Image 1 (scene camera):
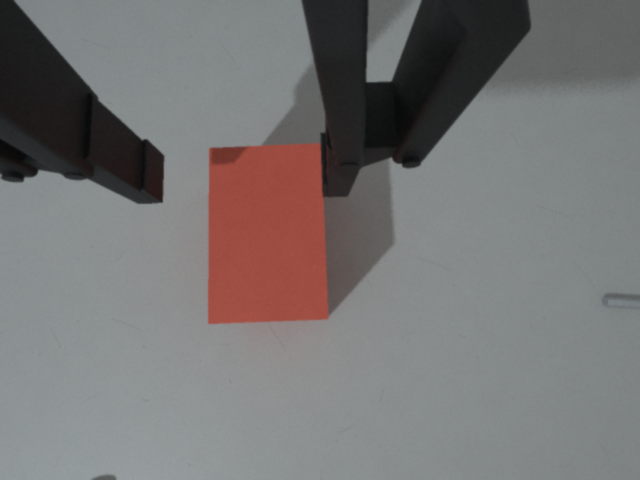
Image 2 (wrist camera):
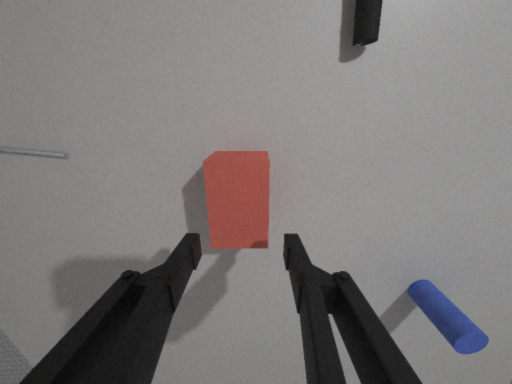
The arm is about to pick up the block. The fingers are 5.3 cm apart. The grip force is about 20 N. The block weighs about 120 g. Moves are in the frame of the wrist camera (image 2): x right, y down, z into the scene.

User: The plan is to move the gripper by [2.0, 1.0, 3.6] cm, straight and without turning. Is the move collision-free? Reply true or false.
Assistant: false
